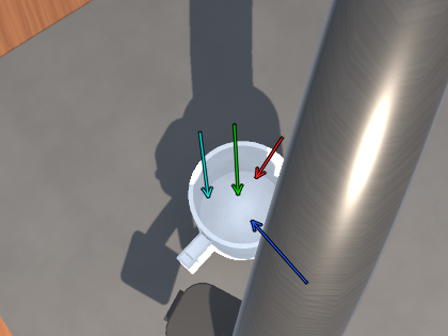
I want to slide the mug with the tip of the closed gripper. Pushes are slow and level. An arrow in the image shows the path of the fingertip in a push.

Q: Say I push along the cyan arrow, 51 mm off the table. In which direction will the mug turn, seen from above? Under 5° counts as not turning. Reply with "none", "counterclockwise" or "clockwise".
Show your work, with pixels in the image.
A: The push goes from [200, 132] to [208, 196].
In the image, it goes mostly down.
The center of mass is at [238, 211].
The push's line passes left of the center of mass.
Pushing down, left of the center of mass, turns it counterclockwise.
Answer: counterclockwise
